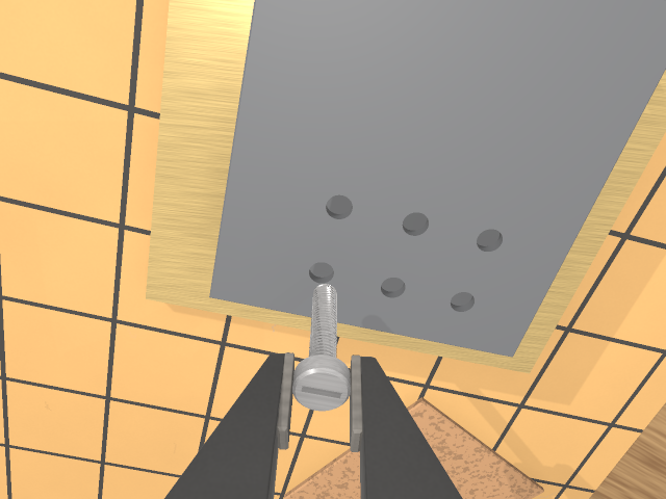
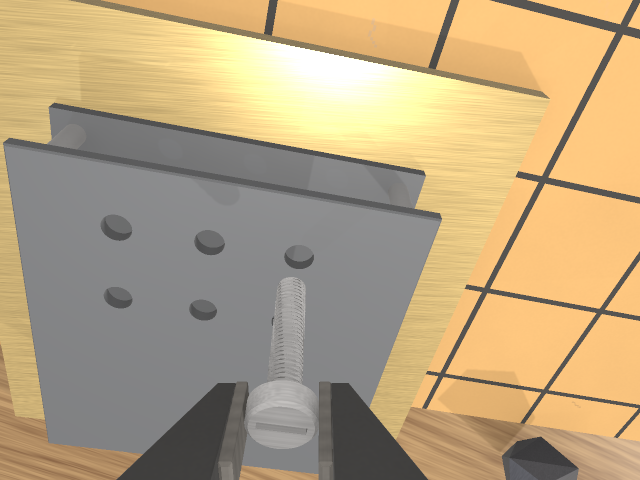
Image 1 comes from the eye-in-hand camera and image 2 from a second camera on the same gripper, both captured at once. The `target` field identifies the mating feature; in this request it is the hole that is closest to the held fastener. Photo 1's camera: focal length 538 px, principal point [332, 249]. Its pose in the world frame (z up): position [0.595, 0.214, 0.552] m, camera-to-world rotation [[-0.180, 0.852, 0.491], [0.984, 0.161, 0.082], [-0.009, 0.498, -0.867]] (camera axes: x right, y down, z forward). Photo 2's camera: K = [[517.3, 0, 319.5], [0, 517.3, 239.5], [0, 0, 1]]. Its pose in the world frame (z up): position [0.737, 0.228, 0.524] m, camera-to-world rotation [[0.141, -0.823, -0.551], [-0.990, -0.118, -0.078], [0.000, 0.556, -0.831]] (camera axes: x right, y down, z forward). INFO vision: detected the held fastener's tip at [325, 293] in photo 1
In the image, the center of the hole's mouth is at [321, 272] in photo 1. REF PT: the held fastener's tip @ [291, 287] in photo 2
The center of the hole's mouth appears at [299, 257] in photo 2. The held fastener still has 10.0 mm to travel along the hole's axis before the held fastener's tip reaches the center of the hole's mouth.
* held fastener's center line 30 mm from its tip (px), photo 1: [321, 378]
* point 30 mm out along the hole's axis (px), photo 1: [317, 347]
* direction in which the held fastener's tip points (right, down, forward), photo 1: [0.01, -0.50, 0.87]
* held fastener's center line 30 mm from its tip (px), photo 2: [282, 408]
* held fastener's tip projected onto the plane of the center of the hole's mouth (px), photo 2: [293, 258]
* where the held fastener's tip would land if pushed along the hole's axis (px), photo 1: [326, 271]
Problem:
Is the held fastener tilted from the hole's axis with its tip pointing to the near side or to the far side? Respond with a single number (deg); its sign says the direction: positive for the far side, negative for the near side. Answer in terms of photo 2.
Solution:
0
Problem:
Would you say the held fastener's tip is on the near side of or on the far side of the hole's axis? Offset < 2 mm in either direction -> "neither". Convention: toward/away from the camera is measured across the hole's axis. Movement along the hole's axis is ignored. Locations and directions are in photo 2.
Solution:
neither
